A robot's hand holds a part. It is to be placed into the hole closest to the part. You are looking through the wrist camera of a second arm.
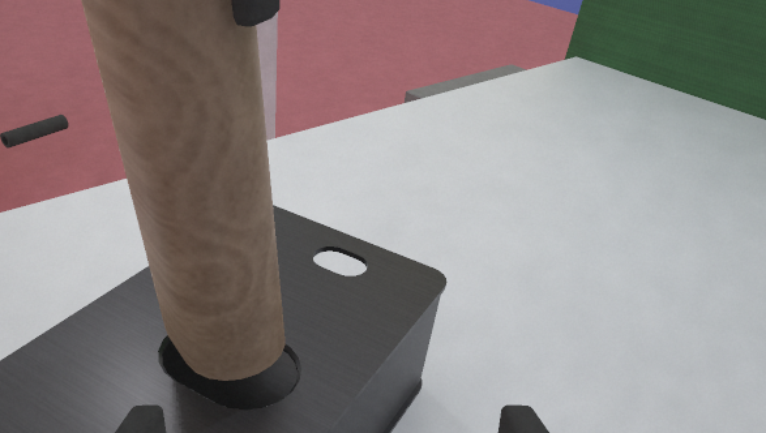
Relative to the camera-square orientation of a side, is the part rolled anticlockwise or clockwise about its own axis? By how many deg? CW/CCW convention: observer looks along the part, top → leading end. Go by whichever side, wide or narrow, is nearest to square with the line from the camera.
Anticlockwise, 19°
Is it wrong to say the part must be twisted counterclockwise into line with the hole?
No
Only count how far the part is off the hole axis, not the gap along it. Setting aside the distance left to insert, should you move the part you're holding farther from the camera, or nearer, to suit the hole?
Nearer
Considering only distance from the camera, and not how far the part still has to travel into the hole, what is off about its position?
It is too far from the camera
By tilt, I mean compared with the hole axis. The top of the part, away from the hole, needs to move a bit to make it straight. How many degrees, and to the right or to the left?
6° to the right
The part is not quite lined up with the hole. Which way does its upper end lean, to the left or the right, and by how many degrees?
To the left, 6°
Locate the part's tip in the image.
(224, 330)
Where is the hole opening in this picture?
(229, 359)
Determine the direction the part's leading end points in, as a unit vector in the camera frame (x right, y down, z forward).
[0.02, 0.77, 0.64]
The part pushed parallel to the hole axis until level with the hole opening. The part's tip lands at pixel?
(225, 353)
